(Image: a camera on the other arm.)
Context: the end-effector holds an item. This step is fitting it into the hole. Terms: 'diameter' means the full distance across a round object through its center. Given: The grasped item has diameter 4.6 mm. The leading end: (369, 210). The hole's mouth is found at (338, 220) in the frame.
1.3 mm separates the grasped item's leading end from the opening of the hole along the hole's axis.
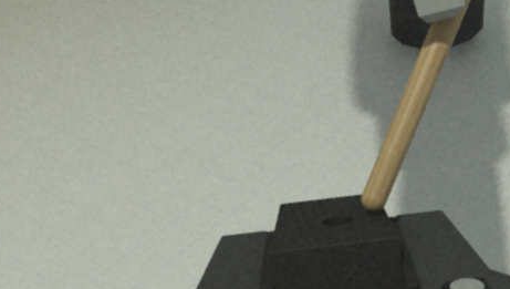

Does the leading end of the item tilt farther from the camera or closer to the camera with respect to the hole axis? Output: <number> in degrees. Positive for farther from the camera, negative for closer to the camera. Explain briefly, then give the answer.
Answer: If it were straight, the item would be seen about 76° from end-on
It's seen about 89° from end-on
Its rear end leans 89 - 76 = 13° farther from the camera, so its leading end points closer to the camera
=> -13

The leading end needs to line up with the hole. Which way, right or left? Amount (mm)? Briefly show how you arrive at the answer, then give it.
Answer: Leading end at (369, 210), hole at (338, 220)
Gap along the axis ≈ 1.3 mm
Pushed straight in, it lands at (369, 217)
Its miss has a component of 31.9 px right
Scale that way ≈ 5.59 px/mm
Offset = 31.9 / 5.59 = 5.7 mm
=> 5.7 mm left

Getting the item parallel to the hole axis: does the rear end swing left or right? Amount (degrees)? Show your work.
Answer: Leading end at (369, 210)
30 mm back along its center line: (435, 48)
If it were straight, that would be at (352, 31)
The difference has a component of 85.4 px right
At about 6.02 px/mm, that's 85.4 / 6.02 = 14.2 mm
Its rear end leans asin(14.2 / 30) = 28° that way, so its leading end points left
=> 28 degrees left

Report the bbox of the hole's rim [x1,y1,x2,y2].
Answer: [322, 216, 354, 225]

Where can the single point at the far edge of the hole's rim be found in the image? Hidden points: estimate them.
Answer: (338, 216)

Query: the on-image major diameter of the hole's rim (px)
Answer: 32

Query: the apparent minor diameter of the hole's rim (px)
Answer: 8

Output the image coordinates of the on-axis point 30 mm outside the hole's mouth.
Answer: (318, 43)

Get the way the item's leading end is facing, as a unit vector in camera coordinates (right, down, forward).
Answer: [-0.37, 0.92, 0.12]

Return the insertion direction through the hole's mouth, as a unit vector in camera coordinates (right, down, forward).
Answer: [0.11, 0.94, 0.32]

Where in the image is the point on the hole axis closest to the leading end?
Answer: (337, 214)

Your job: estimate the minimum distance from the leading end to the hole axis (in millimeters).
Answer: 5.7
